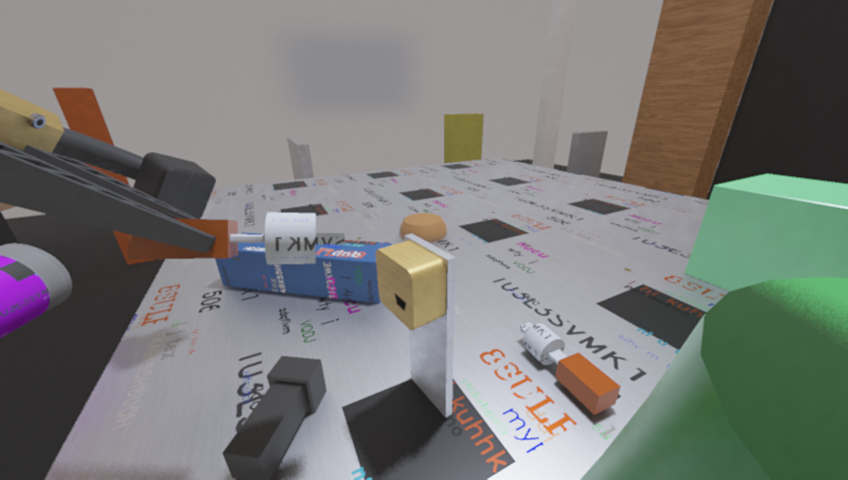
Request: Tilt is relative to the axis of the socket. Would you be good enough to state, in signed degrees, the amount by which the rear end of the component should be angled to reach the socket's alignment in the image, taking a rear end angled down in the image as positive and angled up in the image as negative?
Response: +16.0°

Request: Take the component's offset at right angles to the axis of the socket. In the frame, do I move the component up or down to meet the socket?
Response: down

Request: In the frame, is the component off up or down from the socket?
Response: up

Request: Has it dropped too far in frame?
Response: No

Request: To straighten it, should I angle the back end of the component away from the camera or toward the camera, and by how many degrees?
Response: Toward the camera, 10.7 degrees
